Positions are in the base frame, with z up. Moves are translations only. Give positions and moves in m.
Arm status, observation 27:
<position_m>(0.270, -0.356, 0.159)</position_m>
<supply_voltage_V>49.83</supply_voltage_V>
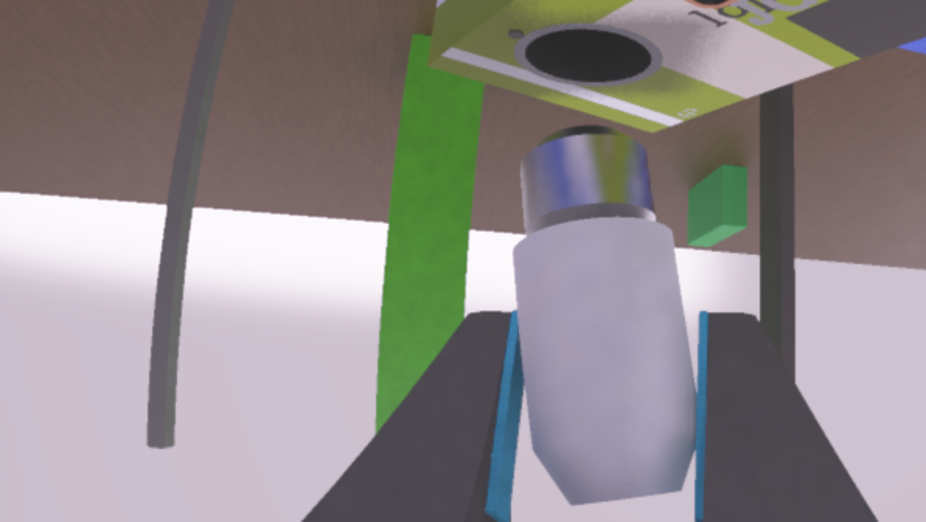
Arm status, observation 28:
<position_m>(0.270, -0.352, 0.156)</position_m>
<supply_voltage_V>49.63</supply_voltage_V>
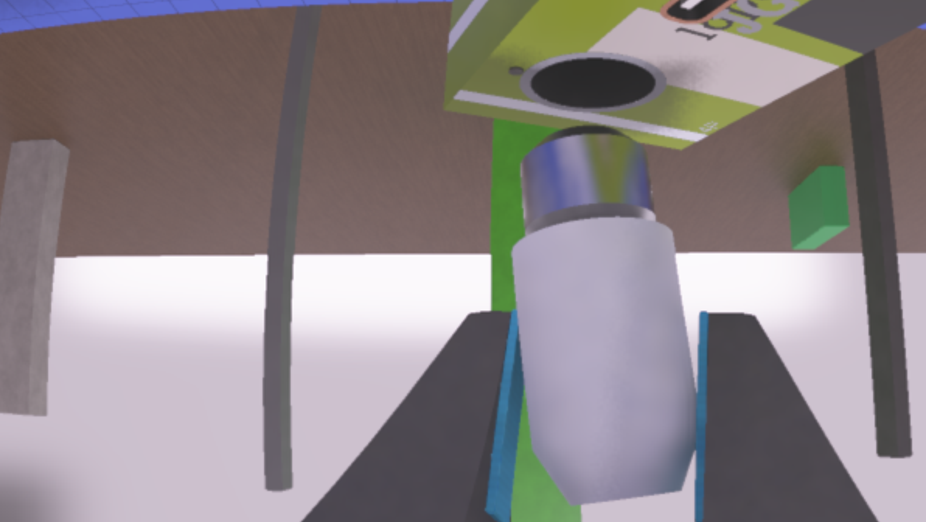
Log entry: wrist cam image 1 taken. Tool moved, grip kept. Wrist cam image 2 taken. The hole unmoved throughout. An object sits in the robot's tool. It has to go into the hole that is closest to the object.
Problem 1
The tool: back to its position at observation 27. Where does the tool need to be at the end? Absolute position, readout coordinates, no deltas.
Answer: (0.270, -0.356, 0.159)
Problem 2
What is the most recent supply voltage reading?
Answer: 49.63 V
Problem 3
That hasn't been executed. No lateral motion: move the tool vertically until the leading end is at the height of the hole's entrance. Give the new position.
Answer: (0.270, -0.352, 0.147)
